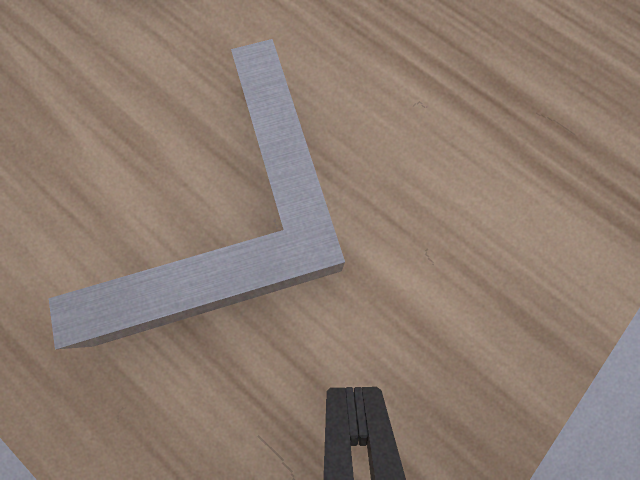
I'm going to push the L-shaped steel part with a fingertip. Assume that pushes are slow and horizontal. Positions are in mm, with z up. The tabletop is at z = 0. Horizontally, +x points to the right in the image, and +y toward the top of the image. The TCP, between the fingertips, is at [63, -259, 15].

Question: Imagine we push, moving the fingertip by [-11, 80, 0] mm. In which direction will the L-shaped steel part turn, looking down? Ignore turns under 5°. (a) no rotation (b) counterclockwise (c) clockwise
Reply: b
